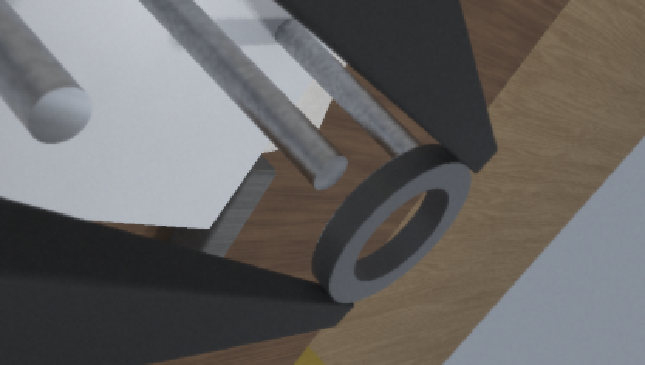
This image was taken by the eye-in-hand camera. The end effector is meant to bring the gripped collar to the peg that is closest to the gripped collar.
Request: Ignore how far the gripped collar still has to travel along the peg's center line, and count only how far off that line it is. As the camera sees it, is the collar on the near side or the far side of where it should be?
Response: the far side
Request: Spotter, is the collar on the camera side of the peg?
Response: No
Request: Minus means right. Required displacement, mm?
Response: 1 mm
